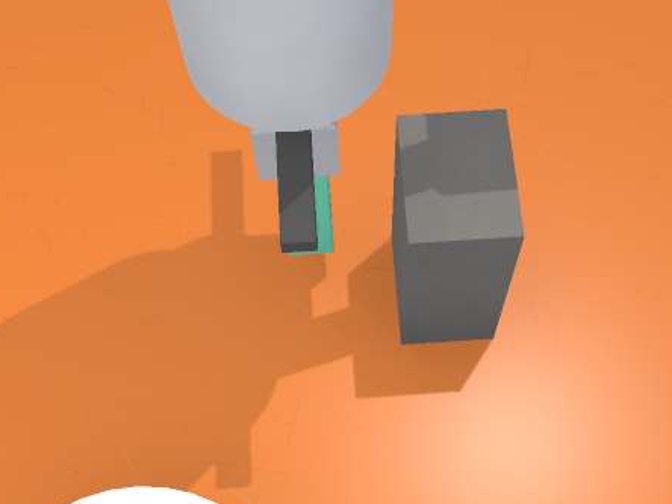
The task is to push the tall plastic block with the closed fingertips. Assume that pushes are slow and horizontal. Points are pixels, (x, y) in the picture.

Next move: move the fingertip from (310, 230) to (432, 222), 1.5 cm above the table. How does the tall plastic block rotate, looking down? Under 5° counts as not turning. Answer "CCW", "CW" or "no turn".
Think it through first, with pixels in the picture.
In the picture, it goes mostly right.
The center of mass is at (449, 236). Projected to the push's height, it's at (444, 269).
The push's line passes above the center of mass.
Pushing right, above the center of mass, turns it clockwise.
Answer: CW
